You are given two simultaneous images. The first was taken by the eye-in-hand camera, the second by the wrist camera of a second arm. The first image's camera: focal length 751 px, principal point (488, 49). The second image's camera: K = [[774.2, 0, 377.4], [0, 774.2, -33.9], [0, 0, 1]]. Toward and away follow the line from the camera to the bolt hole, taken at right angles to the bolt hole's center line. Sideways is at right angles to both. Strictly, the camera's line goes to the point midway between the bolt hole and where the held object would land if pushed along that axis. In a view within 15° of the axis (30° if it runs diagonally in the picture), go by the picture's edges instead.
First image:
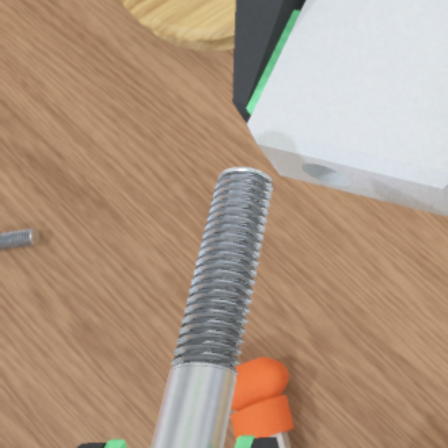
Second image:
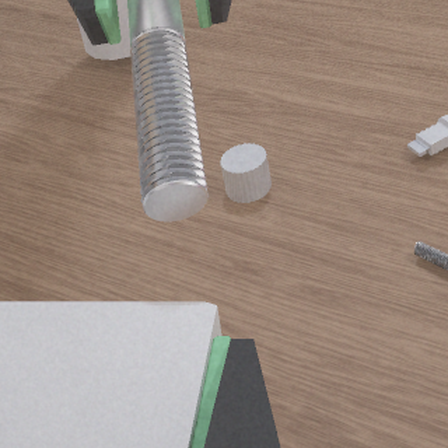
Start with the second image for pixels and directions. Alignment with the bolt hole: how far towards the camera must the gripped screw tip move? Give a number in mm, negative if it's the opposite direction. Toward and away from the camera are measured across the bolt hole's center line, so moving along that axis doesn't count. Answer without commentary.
-15.1

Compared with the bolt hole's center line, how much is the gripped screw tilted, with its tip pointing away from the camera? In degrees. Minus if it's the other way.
+4

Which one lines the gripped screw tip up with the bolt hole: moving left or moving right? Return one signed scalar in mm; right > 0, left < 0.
-0.8
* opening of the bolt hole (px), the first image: (325, 174)
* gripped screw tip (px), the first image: (246, 180)
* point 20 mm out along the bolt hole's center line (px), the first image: (277, 296)
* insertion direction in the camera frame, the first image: [0.26, -0.83, 0.50]
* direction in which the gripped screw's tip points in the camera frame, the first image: [-0.02, -0.75, 0.66]
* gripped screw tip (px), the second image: (175, 203)
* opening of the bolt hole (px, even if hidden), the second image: (127, 339)
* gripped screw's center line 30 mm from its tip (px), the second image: (157, 33)
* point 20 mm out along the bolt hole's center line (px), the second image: (166, 210)
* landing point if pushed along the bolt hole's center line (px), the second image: (159, 259)
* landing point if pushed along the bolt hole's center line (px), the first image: (269, 130)
